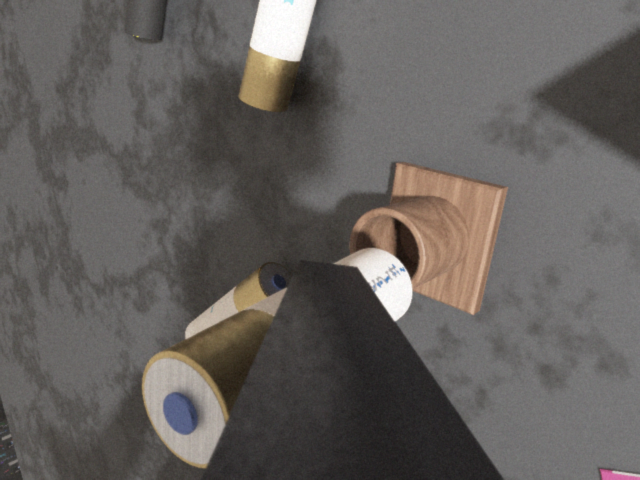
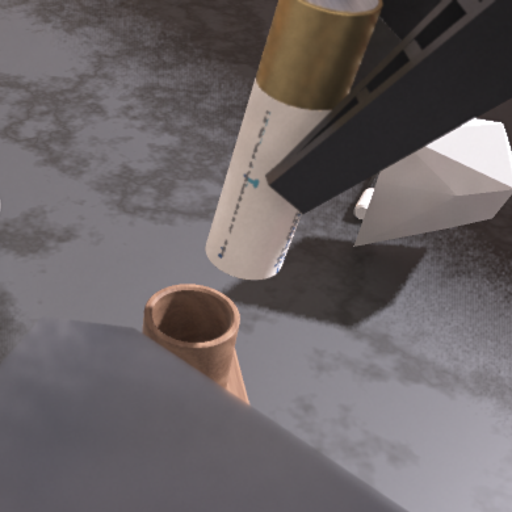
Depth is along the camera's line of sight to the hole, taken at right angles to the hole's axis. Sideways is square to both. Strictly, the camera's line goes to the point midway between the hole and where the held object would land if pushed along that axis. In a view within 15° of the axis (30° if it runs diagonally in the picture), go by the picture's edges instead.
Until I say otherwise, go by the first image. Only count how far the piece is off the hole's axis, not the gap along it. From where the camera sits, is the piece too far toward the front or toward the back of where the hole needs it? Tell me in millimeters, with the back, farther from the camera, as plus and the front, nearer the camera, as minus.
-8.5 mm
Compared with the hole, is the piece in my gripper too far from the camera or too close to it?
It's too close to the camera.
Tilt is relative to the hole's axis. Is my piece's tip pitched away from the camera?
Yes.
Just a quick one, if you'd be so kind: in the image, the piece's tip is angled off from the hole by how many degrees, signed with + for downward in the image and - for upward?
-5°
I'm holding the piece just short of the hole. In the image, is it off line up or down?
down
